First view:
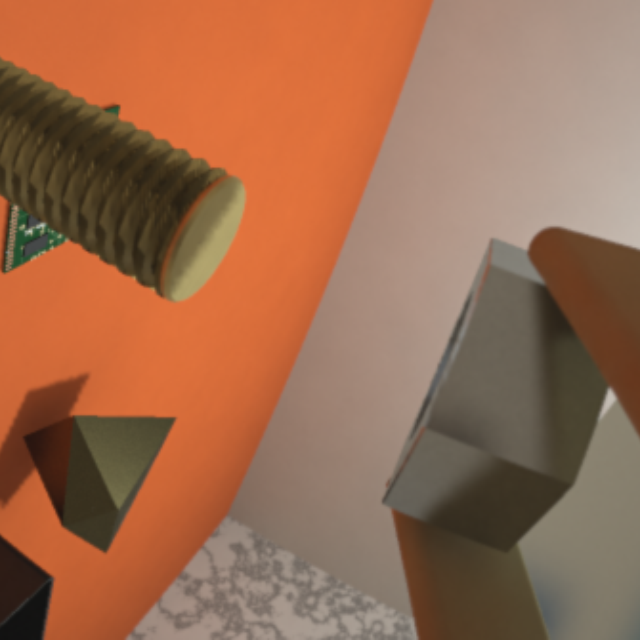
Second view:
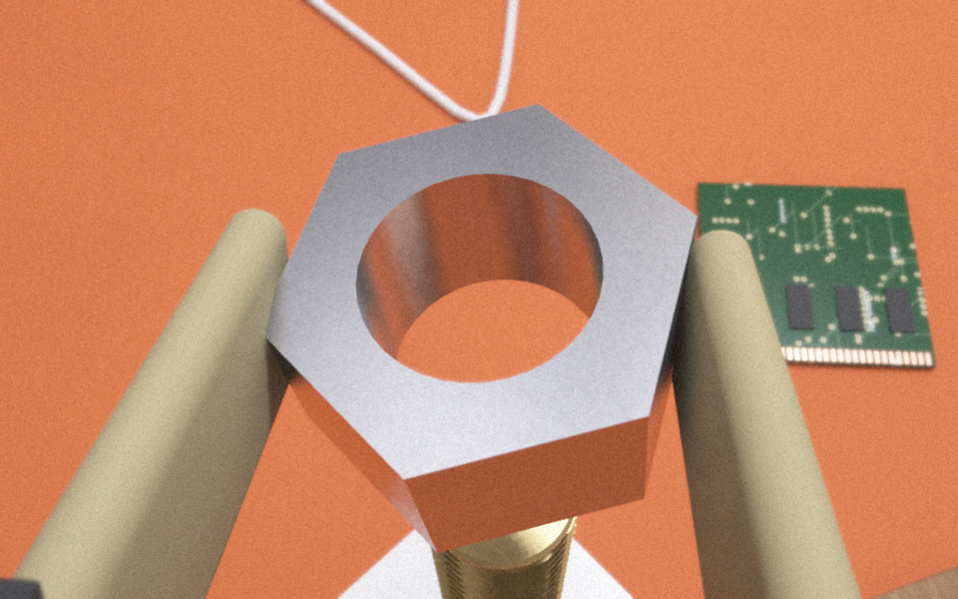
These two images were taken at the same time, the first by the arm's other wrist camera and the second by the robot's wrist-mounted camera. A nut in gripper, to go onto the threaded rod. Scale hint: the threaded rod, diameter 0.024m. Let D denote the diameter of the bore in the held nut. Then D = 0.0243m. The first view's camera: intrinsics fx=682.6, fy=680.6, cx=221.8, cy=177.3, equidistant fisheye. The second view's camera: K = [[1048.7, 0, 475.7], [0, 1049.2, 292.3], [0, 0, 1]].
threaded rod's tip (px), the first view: [209, 242]
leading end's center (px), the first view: [441, 366]
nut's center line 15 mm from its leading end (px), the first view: [532, 401]
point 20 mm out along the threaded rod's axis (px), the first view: [317, 301]
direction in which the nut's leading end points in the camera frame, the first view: [-0.87, -0.33, 0.35]
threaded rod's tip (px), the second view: [500, 490]
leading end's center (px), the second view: [498, 369]
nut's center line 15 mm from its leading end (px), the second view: [484, 300]
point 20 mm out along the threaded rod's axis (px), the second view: [499, 440]
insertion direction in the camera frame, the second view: [0.03, 0.49, 0.87]
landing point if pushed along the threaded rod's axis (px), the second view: [500, 489]
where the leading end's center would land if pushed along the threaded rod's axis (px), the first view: [209, 242]

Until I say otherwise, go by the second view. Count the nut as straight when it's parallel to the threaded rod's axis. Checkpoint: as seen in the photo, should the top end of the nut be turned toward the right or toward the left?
right

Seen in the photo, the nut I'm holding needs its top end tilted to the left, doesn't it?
No

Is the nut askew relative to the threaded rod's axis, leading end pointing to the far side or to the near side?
near side
